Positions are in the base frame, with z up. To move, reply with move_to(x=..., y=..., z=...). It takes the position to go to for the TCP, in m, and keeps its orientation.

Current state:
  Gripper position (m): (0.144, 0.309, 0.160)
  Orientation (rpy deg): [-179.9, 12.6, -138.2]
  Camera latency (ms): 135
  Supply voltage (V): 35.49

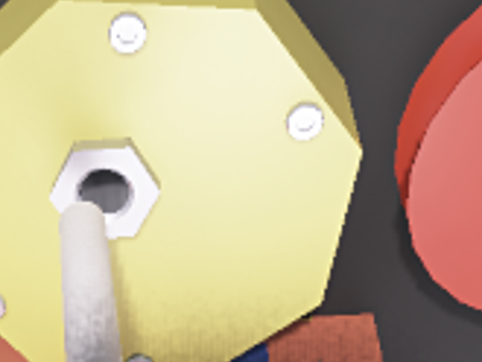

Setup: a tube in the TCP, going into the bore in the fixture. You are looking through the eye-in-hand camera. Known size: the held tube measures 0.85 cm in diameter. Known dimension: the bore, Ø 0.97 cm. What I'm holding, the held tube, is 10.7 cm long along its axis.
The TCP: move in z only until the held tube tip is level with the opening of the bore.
move_to(x=0.144, y=0.309, z=0.145)
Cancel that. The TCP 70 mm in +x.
move_to(x=0.214, y=0.309, z=0.160)
